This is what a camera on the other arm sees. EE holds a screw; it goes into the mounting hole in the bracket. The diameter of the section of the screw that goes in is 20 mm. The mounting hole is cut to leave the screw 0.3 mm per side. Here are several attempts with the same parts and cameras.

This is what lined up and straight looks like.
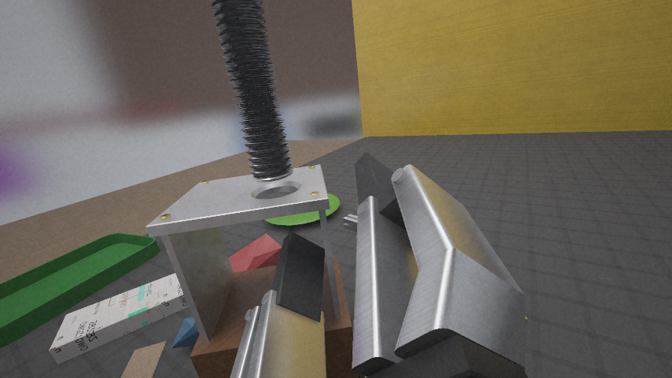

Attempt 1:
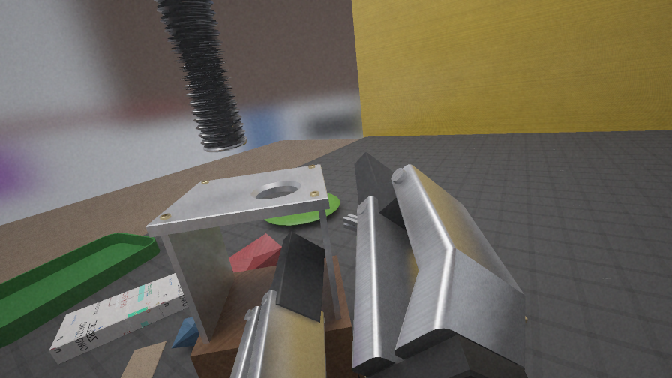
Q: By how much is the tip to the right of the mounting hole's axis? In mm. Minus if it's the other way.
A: -17.6
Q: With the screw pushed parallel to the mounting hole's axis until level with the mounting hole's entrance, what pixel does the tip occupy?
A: (238, 194)

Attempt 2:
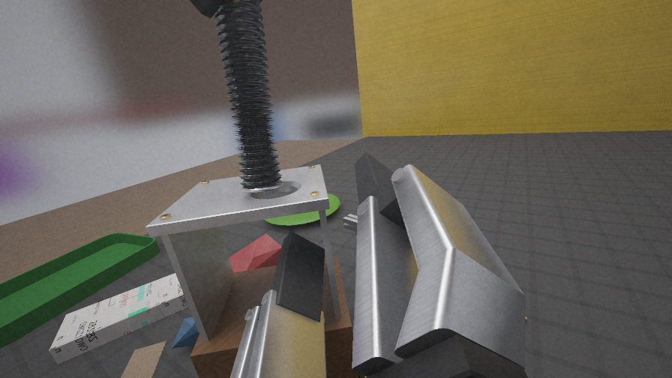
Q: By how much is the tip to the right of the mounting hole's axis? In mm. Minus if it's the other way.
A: -6.2
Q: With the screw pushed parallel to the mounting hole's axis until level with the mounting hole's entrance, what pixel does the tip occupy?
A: (263, 191)

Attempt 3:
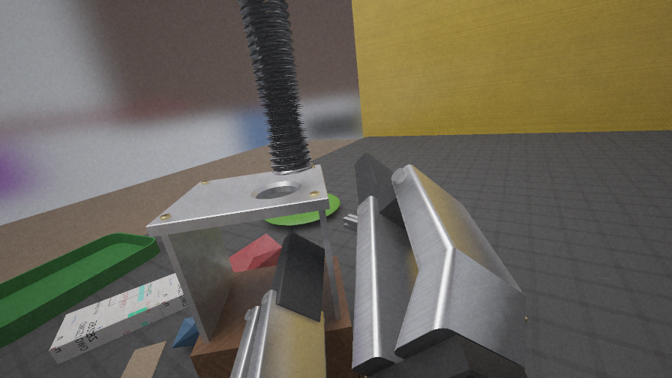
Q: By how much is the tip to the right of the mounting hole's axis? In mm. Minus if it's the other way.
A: 9.3
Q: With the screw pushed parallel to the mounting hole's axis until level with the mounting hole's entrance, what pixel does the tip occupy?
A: (296, 187)

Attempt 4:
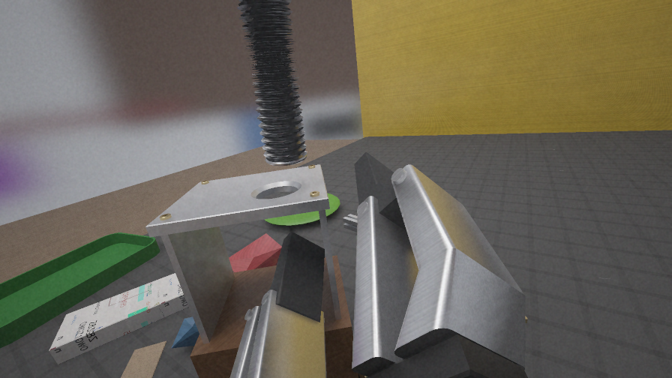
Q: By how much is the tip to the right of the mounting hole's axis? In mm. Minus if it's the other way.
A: 7.4
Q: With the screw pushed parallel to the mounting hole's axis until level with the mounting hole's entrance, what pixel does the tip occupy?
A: (291, 187)
